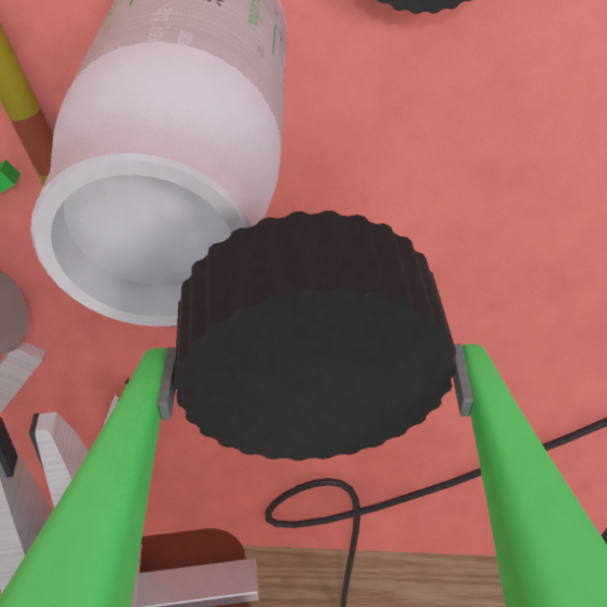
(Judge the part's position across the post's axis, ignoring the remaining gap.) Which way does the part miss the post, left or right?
right
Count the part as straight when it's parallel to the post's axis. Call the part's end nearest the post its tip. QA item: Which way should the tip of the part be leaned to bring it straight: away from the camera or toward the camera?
The tip should be leaned 2° away from the camera.
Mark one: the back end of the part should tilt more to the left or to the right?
left
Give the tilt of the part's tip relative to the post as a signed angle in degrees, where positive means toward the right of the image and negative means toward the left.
-6°
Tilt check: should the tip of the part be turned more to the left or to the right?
right
